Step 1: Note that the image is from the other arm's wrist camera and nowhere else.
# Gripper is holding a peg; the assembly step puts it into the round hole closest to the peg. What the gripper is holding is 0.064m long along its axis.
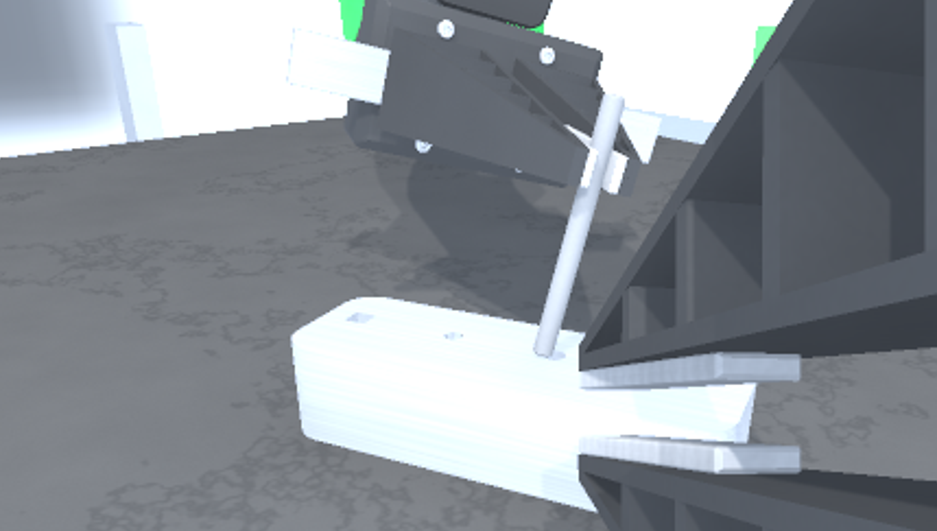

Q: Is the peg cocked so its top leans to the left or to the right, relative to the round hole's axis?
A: right
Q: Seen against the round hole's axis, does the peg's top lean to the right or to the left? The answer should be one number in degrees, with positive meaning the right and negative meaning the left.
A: 13.3
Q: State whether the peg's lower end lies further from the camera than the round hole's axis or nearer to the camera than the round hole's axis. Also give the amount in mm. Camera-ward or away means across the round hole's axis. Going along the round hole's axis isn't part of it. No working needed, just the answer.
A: nearer, 0.3 mm
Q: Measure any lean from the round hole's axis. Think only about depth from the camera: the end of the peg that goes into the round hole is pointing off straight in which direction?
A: Toward the camera
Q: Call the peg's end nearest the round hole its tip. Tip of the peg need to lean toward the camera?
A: No
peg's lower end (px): (542, 353)
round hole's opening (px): (554, 355)
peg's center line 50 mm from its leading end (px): (597, 157)
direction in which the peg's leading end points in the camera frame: [-0.25, 0.88, 0.40]
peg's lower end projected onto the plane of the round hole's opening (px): (542, 355)
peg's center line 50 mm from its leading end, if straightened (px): (548, 152)
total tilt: 14.0°
